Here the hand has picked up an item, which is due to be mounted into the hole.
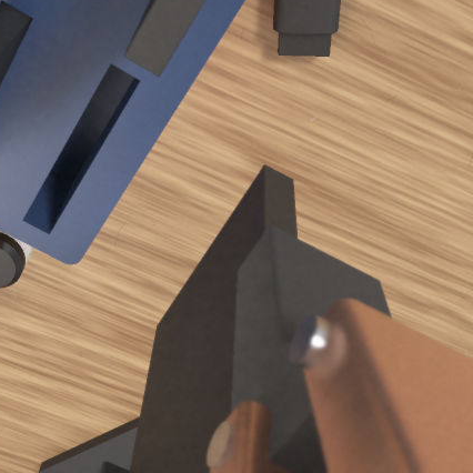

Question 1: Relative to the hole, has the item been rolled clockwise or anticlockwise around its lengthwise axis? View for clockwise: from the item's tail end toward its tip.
anticlockwise

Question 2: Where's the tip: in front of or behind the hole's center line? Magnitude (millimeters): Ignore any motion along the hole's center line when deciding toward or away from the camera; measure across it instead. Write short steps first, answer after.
Tip at (220, 256), hole at (78, 154)
Gap along the axis ≈ 23.0 mm
Pushed straight in, it lands at (225, 199)
Its miss has a component of 5.8 px away from the viewer
Scale that way ≈ 3.95 px/mm
Offset = 5.8 / 3.95 = 1.5 mm
Answer: behind, 1.5 mm

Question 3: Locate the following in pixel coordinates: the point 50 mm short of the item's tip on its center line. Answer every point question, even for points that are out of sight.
(204, 450)

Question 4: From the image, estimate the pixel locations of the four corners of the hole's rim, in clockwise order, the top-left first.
(110, 63), (140, 80), (49, 234), (22, 220)

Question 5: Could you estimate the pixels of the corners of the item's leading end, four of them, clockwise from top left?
(264, 163), (293, 178), (183, 337), (156, 325)

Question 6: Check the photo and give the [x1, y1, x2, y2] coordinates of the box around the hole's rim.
[22, 63, 140, 234]

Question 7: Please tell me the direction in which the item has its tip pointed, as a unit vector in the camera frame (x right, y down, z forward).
[0.07, -0.50, 0.86]

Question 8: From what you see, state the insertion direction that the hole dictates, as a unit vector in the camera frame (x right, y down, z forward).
[0.07, -0.50, 0.86]

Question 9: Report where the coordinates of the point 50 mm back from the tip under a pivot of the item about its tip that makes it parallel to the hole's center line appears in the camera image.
(204, 450)
